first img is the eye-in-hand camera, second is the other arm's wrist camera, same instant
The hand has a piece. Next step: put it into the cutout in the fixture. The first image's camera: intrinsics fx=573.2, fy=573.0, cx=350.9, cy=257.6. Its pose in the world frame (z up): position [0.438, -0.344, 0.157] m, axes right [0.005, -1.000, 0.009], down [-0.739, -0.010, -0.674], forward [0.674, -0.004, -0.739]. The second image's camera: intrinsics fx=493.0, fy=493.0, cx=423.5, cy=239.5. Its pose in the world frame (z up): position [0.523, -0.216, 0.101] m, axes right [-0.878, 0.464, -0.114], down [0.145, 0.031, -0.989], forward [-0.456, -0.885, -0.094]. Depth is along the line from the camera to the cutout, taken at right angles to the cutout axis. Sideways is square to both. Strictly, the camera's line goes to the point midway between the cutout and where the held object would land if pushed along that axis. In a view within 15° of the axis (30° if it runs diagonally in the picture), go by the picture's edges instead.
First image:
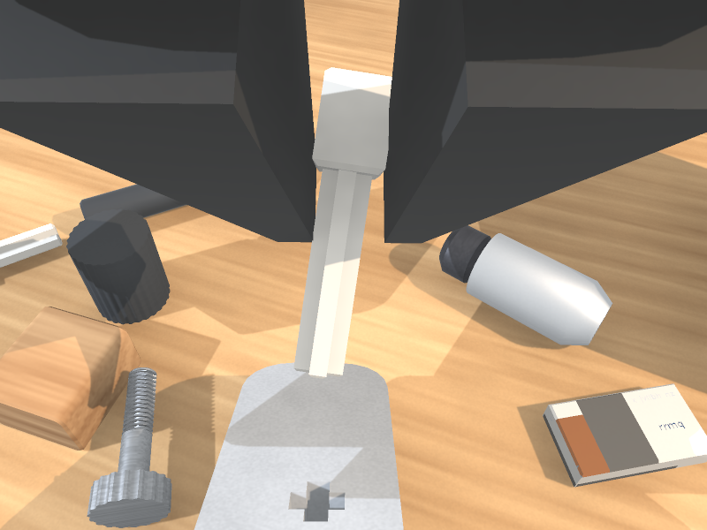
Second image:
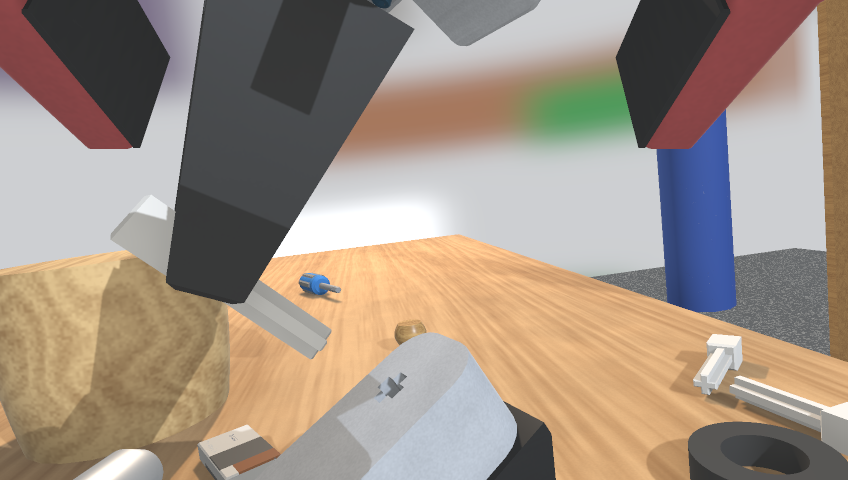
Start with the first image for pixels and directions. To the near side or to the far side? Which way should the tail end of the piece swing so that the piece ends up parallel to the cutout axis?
Near side
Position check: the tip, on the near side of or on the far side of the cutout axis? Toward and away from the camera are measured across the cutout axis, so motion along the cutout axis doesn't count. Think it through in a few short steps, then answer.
The first image: tip at [318, 372], cutout at [317, 500]
The second image: tip at [321, 344], cutout at [390, 387]
Let g be the gap along the axis, d the offset away from the first image's camera, and s the offset to the right in the first image
s ≈ 0.4 mm
In the first image it looks 21.6 mm out along the axis: 0.75 g + 0.67 d = 21.6
In the second image it looks -7.1 mm across the axis (right is positive): -0.98 d - 0.2 s = -7.1
Solving: g = 22.4 mm, d = 7.2 mm
Answer: Far side
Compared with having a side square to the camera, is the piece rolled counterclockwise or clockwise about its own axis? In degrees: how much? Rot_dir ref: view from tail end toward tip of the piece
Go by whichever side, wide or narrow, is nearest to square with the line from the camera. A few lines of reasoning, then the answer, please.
Across its tip, its midline runs from [296, 369] to [339, 375]
Square to the camera, that would run from [296, 369] to [339, 375]
So it's rolled about 0°
Answer: 0°
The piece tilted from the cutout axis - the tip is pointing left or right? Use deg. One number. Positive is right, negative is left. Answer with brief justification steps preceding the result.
Tip at [318, 372]
50 mm back along its center line: [358, 97]
If it were straight, that would be at [315, 86]
The difference has a component of 46.2 px right
At about 6.02 px/mm, that's 46.2 / 6.02 = 7.7 mm
Its tail end leans asin(7.7 / 50) = 9° that way, so its tip points left
Answer: -9
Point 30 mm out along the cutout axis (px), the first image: [315, 354]
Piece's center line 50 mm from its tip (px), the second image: [144, 225]
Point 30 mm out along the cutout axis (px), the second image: [326, 304]
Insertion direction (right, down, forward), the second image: [0.52, 0.80, 0.30]
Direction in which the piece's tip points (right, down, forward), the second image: [0.76, 0.60, 0.26]
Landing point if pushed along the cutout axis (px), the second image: [370, 406]
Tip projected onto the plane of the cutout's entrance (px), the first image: [319, 473]
